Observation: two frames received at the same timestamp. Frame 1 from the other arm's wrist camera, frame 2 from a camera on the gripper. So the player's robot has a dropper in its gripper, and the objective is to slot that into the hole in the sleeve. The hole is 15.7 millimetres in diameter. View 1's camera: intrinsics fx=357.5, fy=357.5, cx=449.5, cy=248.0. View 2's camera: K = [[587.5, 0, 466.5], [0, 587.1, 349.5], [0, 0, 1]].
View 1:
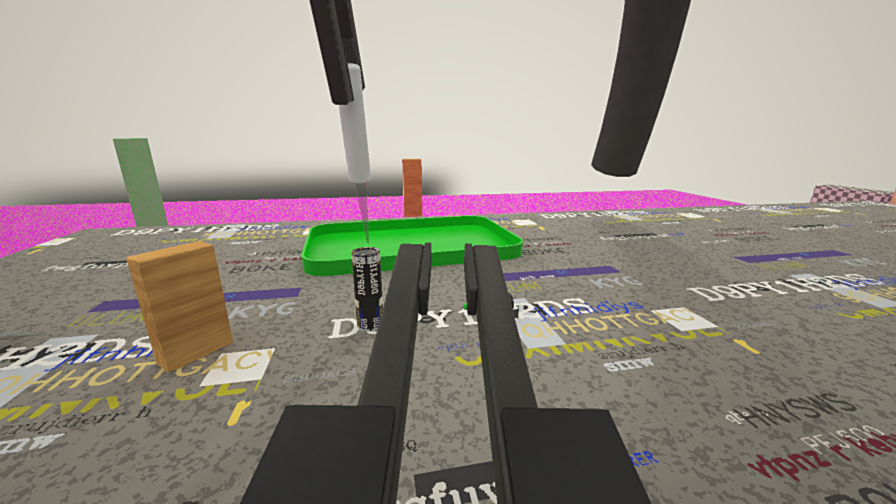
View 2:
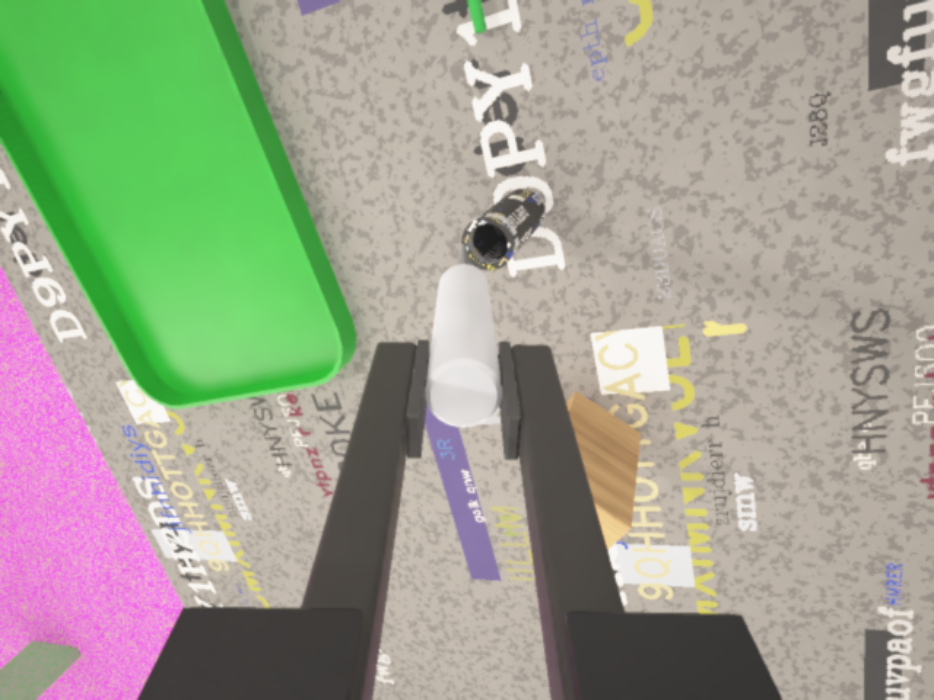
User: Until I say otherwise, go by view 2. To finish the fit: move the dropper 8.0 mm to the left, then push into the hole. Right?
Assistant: Not yet. That move goes the wrong way. Swing the dropper's tail end 18° to the left and 2° toward the bottom of the picture, pivoting on its leading end. Move the dropper 8.0 mm to the right. Then slide it straight in.
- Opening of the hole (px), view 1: (365, 251)
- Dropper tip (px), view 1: (367, 242)
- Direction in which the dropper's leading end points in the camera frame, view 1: [-0.04, 0.80, 0.59]
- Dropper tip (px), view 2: (463, 246)
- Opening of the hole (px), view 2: (487, 244)
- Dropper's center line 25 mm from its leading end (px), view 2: (463, 263)
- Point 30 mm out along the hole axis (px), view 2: (461, 268)
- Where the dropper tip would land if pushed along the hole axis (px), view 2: (466, 243)
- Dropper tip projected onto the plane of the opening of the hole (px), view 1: (368, 247)

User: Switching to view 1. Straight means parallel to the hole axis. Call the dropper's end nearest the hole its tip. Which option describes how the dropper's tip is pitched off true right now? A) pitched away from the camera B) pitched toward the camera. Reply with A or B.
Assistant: A

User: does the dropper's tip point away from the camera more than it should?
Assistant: yes
